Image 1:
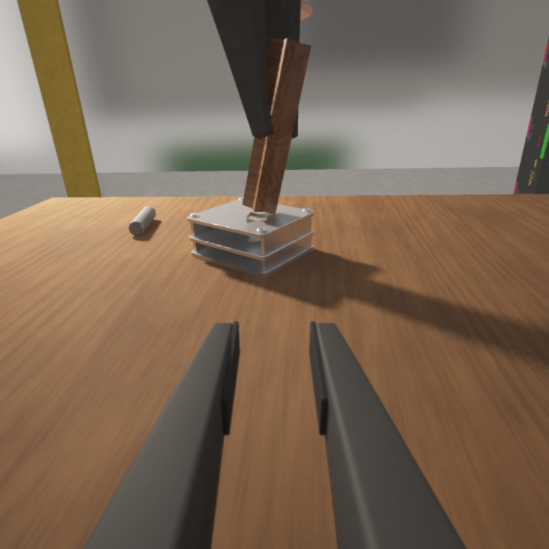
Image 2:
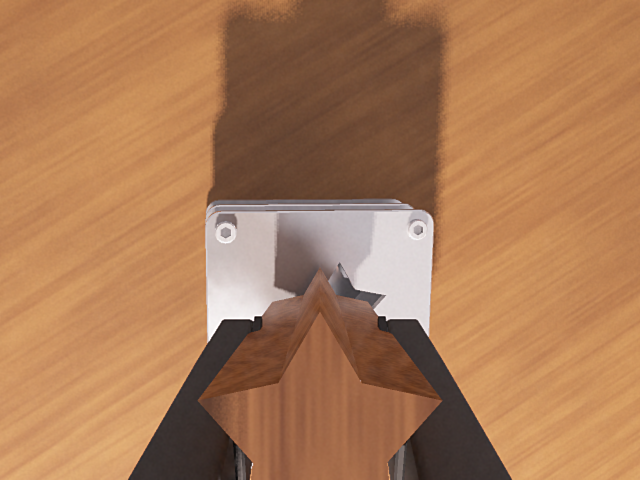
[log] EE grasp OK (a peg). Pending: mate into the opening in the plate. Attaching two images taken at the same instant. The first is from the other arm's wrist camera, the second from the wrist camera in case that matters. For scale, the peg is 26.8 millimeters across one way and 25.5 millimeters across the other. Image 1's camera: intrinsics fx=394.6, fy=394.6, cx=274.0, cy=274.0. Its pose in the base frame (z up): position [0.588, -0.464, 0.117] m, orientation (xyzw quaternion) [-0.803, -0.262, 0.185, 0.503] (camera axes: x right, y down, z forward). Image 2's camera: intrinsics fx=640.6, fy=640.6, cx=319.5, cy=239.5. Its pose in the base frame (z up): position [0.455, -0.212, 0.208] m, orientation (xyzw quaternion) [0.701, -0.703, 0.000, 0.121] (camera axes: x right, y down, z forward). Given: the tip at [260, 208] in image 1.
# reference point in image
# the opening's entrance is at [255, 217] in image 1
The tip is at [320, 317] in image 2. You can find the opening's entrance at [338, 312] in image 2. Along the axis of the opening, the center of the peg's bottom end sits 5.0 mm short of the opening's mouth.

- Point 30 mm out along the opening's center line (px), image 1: [253, 176]
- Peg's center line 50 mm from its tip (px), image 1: [274, 139]
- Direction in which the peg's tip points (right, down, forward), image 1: [-0.20, 0.90, 0.39]
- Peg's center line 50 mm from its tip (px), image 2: [320, 347]
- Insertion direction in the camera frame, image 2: [-0.17, -0.17, 0.97]
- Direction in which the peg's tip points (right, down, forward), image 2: [0.00, 0.00, 1.00]
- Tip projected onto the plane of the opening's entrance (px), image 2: [317, 312]
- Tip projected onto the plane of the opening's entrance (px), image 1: [261, 215]
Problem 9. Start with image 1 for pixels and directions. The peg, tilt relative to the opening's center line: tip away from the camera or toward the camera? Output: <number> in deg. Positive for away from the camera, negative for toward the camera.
-1
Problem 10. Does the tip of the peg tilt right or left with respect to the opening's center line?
Left
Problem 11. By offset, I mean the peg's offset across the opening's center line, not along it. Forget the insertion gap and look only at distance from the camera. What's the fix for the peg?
Move it toward the camera.
